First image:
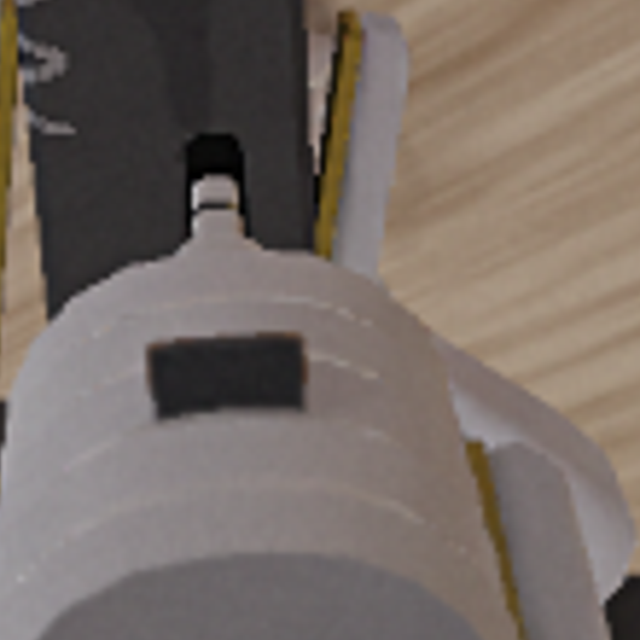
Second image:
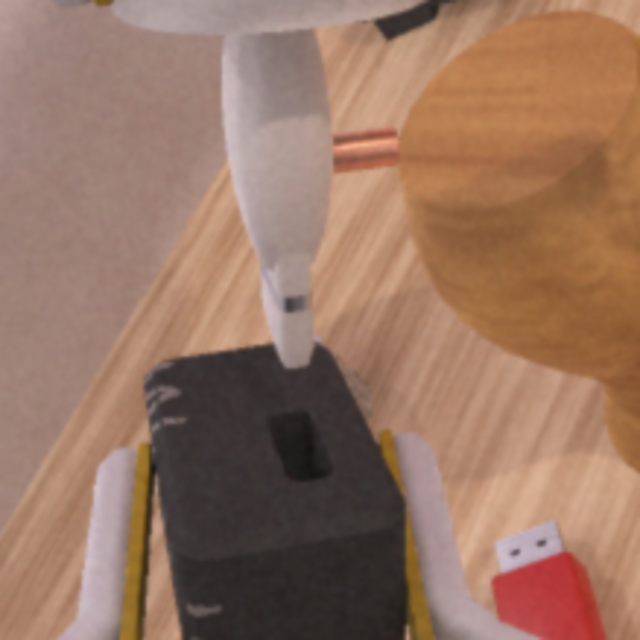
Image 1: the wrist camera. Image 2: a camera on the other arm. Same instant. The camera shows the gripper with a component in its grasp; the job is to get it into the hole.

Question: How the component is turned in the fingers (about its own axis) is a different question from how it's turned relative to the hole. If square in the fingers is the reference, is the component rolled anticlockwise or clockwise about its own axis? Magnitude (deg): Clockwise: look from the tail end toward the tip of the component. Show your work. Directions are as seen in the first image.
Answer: Across its tip, its midline runs from (200, 230) to (233, 227)
Square in the fingers, that would run from (200, 230) to (233, 227)
So it's rolled about 0°
So: 0°
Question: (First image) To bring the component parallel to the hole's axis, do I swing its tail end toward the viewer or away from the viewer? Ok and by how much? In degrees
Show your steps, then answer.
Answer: Tip at (217, 229)
30 mm back along its center line: (236, 508)
If it were straight, that would be at (236, 508)
The difference has a component of 0.0 px away from the viewer
At about 19.97 px/mm, that's 0.0 / 19.97 = 0.0 mm
Its tail end leans asin(0.0 / 30) = 0° that way
So: 0°
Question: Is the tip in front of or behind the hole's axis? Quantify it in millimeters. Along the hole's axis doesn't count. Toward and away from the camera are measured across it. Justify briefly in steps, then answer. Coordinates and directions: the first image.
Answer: The first image: tip at (217, 229), hole at (216, 204)
The second image: tip at (289, 347), hole at (299, 442)
Let g be the gap along the axis, d the offset away from the first image's camera, and s the offset to the right in the first image
s ≈ 0.0 mm
In the first image it looks 1.4 mm out along the axis: 0.39 g + 0.92 d = 1.4
In the second image it looks 7.1 mm out along the axis: 0.81 g - 0.58 d + 0.11 s = 7.1
Solving: g = 7.6 mm, d = -1.7 mm
So: In front, 1.7 mm
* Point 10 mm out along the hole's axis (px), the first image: (221, 275)
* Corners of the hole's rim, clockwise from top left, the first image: (180, 136), (241, 132), (250, 271), (191, 275)
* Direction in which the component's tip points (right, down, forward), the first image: [-0.06, -0.35, 0.93]
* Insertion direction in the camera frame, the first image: [-0.06, -0.35, 0.93]
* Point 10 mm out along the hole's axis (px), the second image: (293, 330)
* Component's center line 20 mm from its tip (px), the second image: (273, 91)
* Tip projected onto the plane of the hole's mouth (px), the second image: (294, 429)
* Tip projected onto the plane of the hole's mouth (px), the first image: (213, 178)
